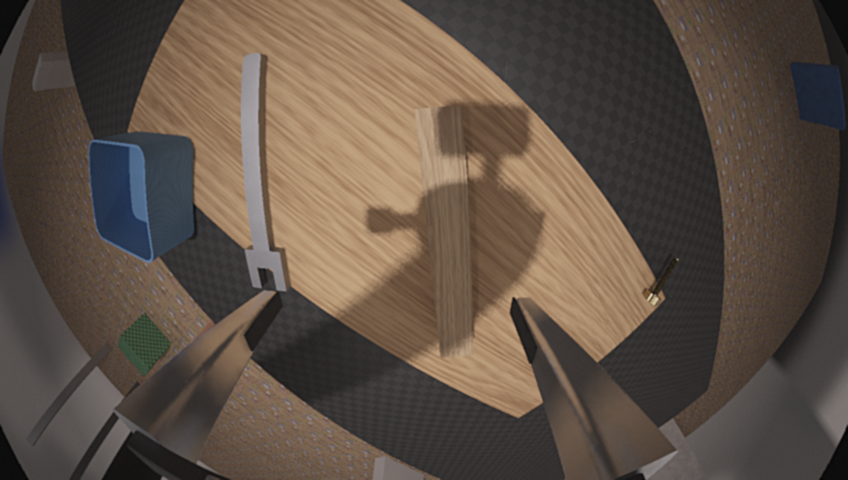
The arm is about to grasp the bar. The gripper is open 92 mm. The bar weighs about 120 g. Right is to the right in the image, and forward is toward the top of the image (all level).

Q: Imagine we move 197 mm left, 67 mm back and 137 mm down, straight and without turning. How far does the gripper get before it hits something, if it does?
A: About 233 mm
